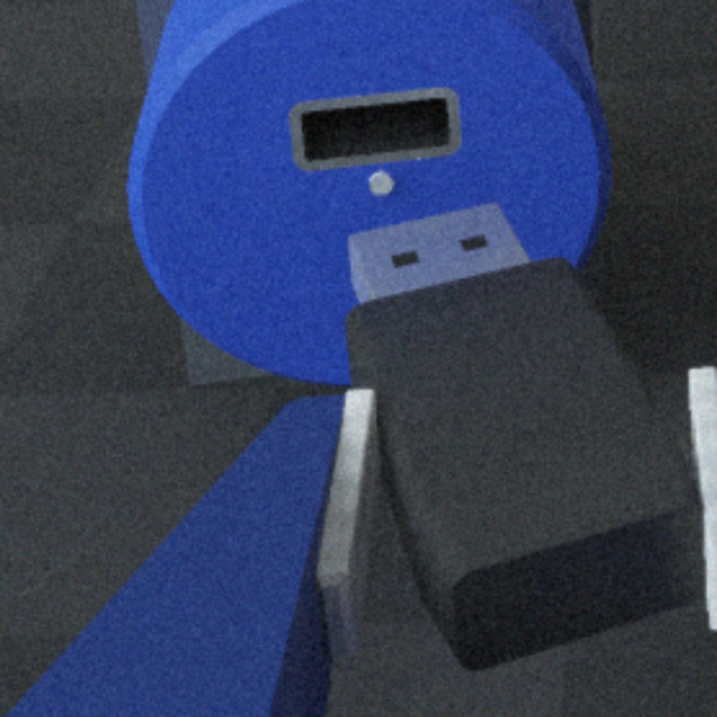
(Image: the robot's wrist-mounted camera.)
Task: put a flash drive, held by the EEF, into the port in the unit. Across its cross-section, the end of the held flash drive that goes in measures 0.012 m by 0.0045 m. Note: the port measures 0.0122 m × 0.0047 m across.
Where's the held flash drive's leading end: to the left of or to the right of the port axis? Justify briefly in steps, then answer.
Tip at (425, 242), port at (376, 129)
Gap along the axis ≈ 12.5 mm
Pushed straight in, it lands at (421, 159)
Its miss has a component of 44.8 px to the right
Scale that way ≈ 11.91 px/mm
Offset = 44.8 / 11.91 = 3.8 mm
So: Right

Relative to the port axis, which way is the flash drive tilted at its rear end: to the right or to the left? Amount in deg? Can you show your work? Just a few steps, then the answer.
Tip at (425, 242)
30 mm back along its center line: (531, 469)
If it were straight, that would be at (439, 520)
The difference has a component of 93.1 px to the right
At about 16.34 px/mm, that's 93.1 / 16.34 = 5.7 mm
Its rear end leans asin(5.7 / 30) = 11° that way, so its tip points to the left
So: 11° right

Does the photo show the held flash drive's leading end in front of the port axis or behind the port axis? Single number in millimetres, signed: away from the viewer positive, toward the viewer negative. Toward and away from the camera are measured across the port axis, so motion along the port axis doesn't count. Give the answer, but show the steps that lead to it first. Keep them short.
Tip at (425, 242), port at (376, 129)
Gap along the axis ≈ 12.5 mm
Pushed straight in, it lands at (421, 159)
Its miss has a component of 33.5 px away from the viewer
Scale that way ≈ 10.39 px/mm
Offset = 33.5 / 10.39 = 3.2 mm
So: 3.2

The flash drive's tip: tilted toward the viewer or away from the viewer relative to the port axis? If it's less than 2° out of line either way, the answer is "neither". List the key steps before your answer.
Tip at (425, 242)
30 mm back along its center line: (531, 469)
If it were straight, that would be at (439, 520)
The difference has a component of 34.2 px toward the viewer
At about 13.31 px/mm, that's 34.2 / 13.31 = 2.6 mm
Its rear end leans asin(2.6 / 30) = 5° that way, so its tip points away from the viewer
So: Away

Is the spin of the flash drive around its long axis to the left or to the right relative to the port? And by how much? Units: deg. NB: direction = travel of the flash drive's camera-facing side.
0°
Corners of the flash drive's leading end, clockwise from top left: (346, 234), (497, 200), (502, 251), (352, 286)
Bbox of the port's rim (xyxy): [300, 96, 450, 161]
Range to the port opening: 14.5 cm
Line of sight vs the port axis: 30°
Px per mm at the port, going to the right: 12.0
